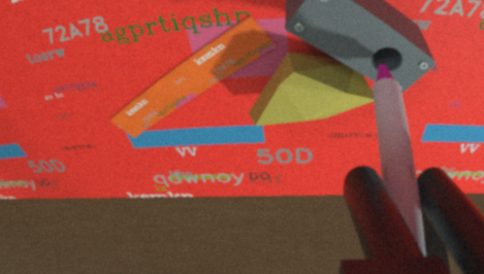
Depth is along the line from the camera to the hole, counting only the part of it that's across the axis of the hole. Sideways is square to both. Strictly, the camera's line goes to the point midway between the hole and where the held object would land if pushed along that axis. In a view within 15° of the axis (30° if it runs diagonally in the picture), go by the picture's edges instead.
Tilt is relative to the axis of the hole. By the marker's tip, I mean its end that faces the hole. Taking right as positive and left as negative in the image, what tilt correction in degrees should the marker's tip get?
-3°
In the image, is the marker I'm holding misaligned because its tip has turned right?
Yes
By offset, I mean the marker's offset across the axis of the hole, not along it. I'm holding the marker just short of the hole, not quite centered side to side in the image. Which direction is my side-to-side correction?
Rightward.
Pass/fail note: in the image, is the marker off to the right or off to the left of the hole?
Off to the left
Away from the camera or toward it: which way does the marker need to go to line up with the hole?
away
